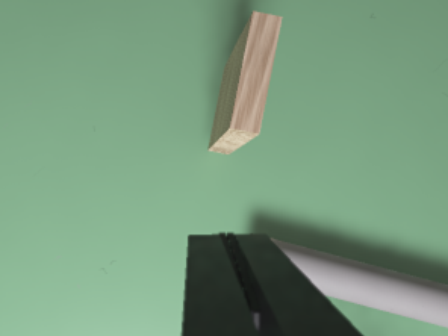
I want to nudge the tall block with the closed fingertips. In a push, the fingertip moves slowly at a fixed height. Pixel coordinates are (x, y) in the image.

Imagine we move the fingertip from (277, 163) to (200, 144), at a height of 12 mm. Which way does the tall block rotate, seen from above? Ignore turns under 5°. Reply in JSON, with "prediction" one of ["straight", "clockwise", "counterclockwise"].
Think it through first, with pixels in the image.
In the image, it goes mostly left.
The center of mass is at (238, 94). Projected to the push's height, it's at (228, 107).
The push's line passes below the center of mass.
Pushing left, below the center of mass, turns it clockwise.
Answer: {"prediction": "clockwise"}
